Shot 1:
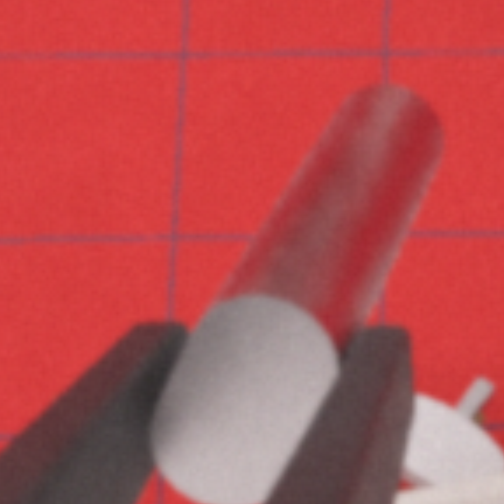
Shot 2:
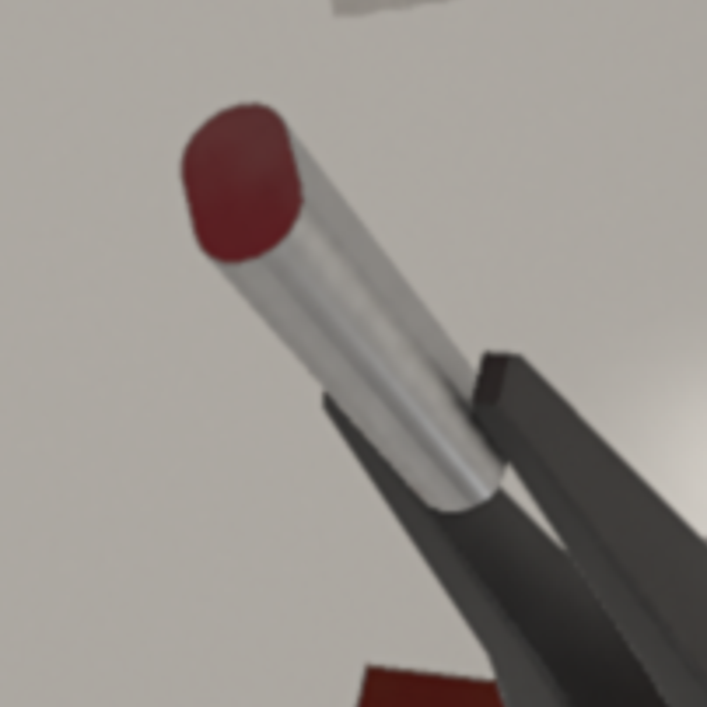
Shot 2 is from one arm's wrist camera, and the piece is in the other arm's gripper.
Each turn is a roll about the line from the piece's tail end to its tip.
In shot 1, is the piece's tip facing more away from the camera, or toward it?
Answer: Away
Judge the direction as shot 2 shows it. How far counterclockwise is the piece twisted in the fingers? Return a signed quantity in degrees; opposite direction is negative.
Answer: 28
